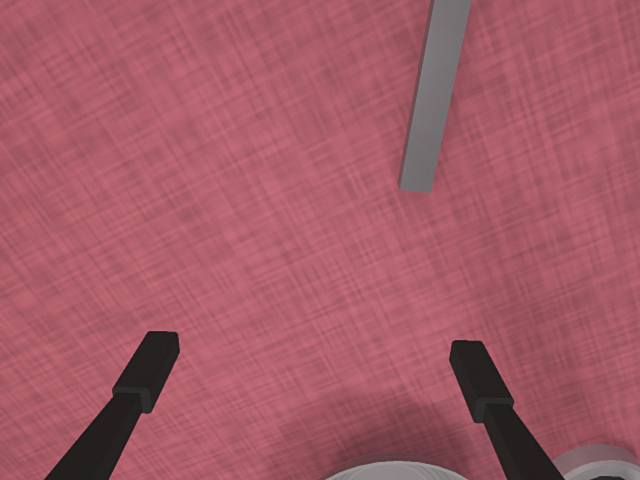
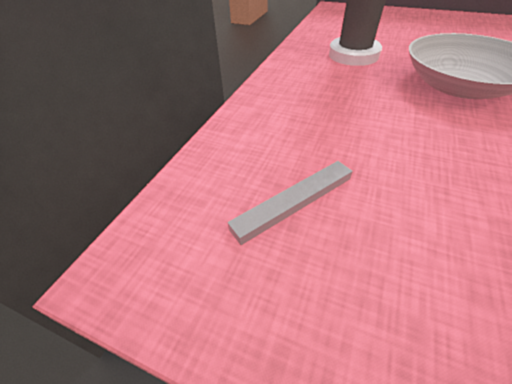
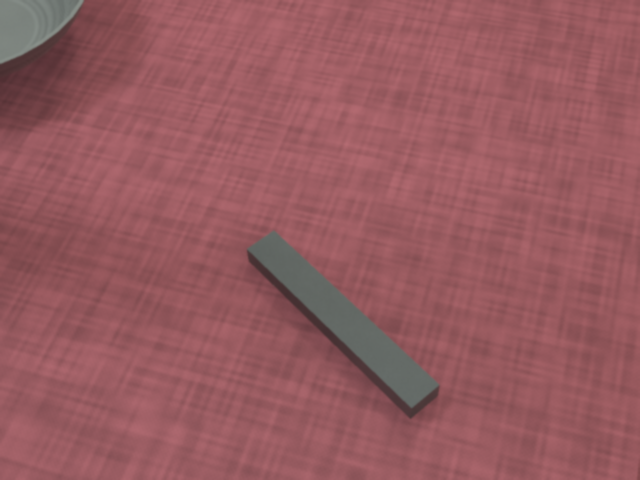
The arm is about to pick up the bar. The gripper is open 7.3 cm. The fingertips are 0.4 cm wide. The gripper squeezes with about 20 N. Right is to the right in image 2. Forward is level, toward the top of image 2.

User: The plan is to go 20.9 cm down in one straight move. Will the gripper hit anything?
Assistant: Yes
